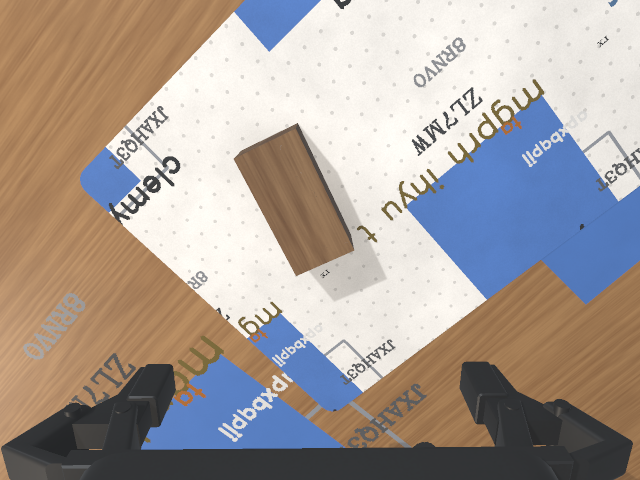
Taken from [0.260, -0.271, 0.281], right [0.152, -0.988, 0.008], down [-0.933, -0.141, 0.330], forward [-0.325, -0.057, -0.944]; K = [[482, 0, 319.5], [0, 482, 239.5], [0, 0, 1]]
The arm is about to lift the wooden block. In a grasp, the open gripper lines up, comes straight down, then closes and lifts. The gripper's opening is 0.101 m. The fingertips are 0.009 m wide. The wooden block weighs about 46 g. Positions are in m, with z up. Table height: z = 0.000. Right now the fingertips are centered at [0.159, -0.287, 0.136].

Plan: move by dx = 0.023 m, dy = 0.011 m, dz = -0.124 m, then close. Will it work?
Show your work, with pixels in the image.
Open fingertips: [216, 213] and [391, 212]
Their height above the table: 0.012 m
Way in: clear.
The fingers overlap it by 0.016 m from their tips.
Width at the pads: 0.044 m
Once gripped, the pads press on it about 20° from head-on.
Weight: about 46 g
Center of mass: [296, 199], 0.009 m horizontally from the middle of where it's gripped
The pads can hold that.
Answer: Yes

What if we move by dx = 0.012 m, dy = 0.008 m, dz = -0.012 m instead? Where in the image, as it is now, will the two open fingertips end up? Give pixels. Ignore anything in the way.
[164, 327] and [438, 325]

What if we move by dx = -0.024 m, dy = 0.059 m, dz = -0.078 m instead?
[98, 311] and [294, 309]

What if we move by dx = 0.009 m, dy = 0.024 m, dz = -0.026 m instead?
[133, 312] and [389, 311]

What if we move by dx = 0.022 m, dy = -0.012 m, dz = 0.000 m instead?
[212, 327] and [509, 325]

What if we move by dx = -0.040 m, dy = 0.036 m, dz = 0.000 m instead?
[71, 454] and [340, 452]

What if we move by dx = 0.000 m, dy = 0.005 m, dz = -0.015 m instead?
[173, 352] and [437, 350]

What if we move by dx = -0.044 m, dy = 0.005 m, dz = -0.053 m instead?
[190, 387] and [398, 385]

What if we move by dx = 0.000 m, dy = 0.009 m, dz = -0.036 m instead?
[176, 324] and [415, 322]
